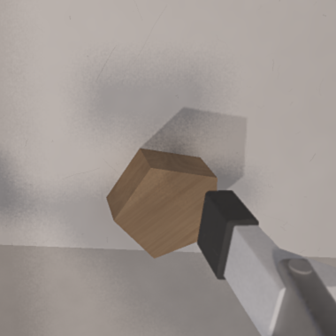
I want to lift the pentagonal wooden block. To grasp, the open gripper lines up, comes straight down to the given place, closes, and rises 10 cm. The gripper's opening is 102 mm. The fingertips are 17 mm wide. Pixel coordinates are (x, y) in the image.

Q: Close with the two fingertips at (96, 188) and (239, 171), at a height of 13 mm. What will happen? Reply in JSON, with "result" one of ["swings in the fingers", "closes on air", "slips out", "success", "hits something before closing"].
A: {"result": "success"}
